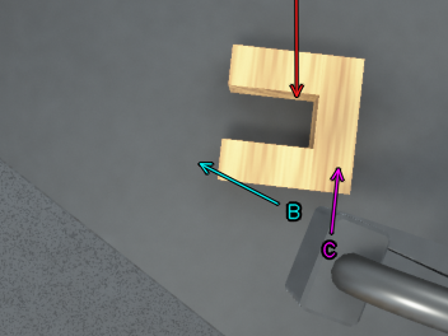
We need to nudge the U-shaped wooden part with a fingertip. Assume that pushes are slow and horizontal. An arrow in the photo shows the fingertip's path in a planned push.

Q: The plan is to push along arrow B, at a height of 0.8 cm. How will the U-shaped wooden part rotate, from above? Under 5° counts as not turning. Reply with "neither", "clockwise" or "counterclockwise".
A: clockwise
